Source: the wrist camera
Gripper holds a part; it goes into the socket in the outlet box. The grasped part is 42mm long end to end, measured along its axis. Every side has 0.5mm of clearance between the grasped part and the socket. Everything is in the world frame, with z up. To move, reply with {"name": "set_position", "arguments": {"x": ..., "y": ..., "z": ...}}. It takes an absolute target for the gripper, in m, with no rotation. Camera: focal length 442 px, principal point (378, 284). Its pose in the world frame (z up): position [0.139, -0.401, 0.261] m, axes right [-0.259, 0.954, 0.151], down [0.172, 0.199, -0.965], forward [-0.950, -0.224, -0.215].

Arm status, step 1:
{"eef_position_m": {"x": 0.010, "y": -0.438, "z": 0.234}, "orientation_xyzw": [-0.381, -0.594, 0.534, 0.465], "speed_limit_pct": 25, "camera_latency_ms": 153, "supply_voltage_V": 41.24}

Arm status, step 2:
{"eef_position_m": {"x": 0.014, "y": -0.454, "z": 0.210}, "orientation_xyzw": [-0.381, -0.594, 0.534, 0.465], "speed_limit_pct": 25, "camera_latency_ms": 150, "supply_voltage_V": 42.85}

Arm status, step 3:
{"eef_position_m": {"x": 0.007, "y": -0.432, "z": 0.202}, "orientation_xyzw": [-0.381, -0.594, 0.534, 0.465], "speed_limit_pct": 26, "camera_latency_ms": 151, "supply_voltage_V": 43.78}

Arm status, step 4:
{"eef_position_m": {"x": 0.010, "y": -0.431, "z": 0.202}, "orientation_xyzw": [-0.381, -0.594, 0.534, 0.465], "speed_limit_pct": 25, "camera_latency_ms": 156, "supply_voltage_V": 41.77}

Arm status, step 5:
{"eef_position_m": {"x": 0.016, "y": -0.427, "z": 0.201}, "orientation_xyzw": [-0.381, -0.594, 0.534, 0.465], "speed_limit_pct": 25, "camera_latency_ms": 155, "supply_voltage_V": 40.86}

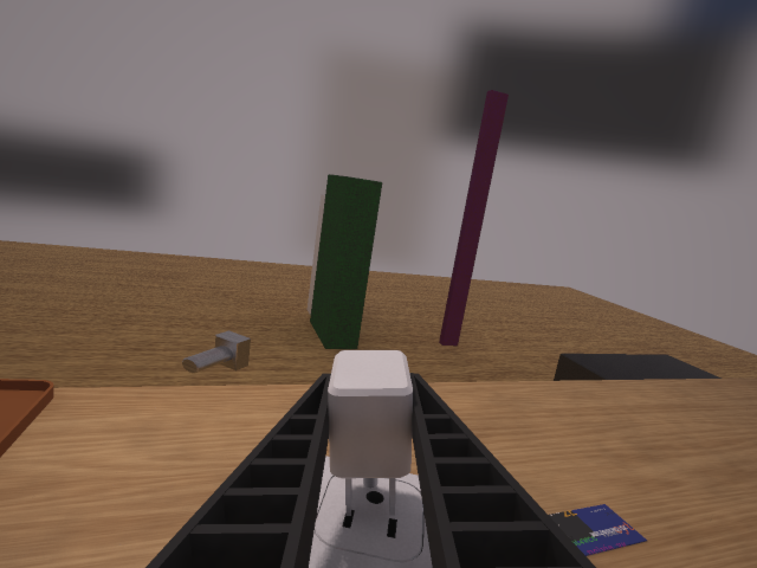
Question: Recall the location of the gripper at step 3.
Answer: {"x": 0.007, "y": -0.432, "z": 0.202}
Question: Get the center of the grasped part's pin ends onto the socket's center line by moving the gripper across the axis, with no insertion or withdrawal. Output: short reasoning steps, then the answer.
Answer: Now at {"x": 0.016, "y": -0.427, "z": 0.201}
Move by {"x": 0.004, "y": 0.002, "z": 0.000}
x: 0.016 + 0.004 = 0.020
y: -0.427 + 0.002 = -0.425
z: 0.201 + 0.000 = 0.201
Answer: {"name": "set_position", "arguments": {"x": 0.020, "y": -0.425, "z": 0.201}}
